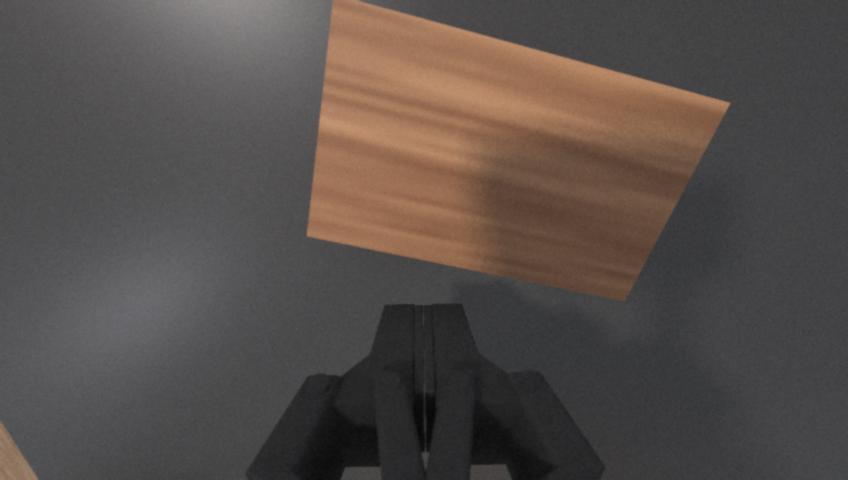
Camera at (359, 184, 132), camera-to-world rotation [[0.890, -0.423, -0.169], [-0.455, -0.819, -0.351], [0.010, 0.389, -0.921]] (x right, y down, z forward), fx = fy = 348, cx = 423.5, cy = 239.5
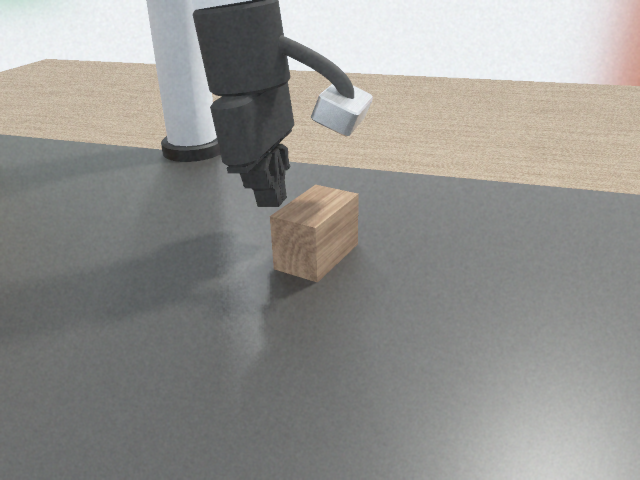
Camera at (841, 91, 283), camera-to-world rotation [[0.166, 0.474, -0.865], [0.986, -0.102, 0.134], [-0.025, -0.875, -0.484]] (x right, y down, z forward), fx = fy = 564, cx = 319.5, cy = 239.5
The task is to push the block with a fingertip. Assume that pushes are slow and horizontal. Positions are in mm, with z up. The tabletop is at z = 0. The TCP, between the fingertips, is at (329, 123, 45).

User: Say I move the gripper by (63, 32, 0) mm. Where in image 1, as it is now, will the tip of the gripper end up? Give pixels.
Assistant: (596, 140)

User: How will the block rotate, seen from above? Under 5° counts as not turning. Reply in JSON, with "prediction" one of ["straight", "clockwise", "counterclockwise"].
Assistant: {"prediction": "counterclockwise"}
